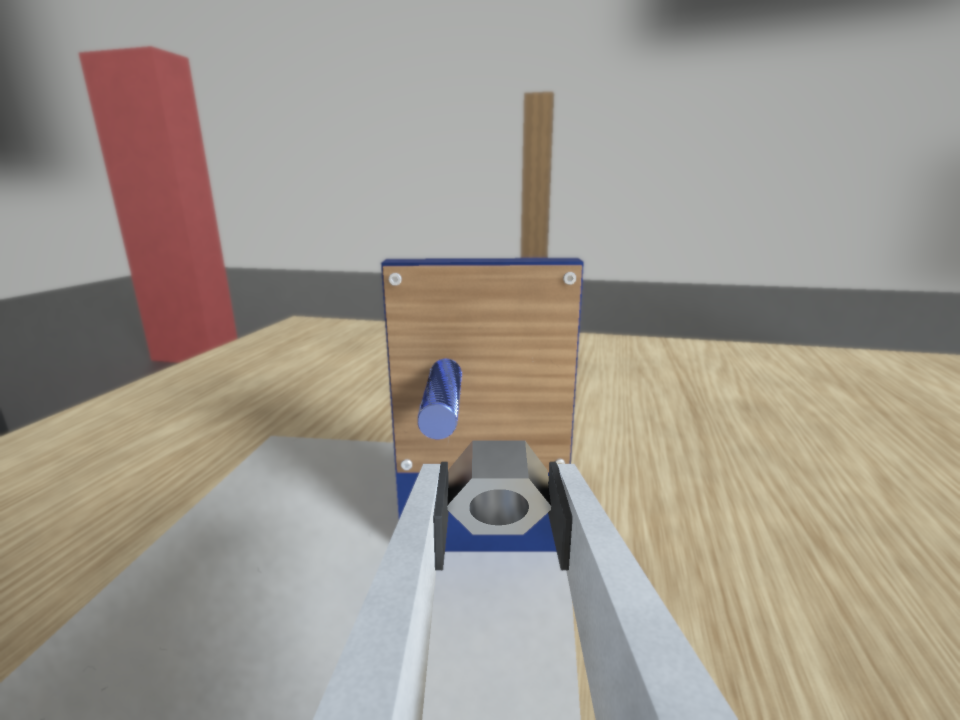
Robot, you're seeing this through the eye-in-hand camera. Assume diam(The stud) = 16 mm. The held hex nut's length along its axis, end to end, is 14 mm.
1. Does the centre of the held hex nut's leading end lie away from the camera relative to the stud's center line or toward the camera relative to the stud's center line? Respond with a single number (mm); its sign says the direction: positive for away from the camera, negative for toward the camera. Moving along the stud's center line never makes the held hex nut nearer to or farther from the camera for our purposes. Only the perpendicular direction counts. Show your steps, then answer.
Leading end at (497, 469), stud at (436, 422)
Gap along the axis ≈ 44.0 mm
Pushed straight on, it lands at (493, 407)
Its miss has a component of 18.3 px toward the camera
Scale that way ≈ 2.36 px/mm
Offset = 18.3 / 2.36 = 7.8 mm
Answer: -7.8
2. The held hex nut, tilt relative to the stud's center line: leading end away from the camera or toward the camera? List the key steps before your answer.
If it were straight, the held hex nut would be seen about 32° from end-on
It's seen about 50° from end-on
Its rear end leans 50 - 32 = 18° away from the camera, so its leading end points toward the camera
Answer: toward
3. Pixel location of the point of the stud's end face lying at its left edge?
(418, 421)
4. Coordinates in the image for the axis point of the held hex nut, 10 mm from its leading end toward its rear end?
(498, 497)
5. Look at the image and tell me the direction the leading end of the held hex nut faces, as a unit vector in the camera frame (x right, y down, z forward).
[0.00, -0.62, 0.79]
